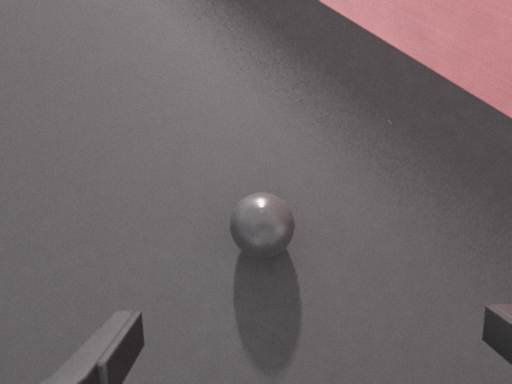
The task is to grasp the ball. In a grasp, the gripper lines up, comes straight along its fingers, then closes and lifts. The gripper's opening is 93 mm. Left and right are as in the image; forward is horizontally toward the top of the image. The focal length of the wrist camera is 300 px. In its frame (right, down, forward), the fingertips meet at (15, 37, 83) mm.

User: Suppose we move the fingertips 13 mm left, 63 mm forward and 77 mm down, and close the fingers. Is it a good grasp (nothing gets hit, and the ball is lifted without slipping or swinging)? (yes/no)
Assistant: yes

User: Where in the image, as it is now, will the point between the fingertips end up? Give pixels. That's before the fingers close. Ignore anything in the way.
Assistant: (263, 230)

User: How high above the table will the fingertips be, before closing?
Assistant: 22 mm
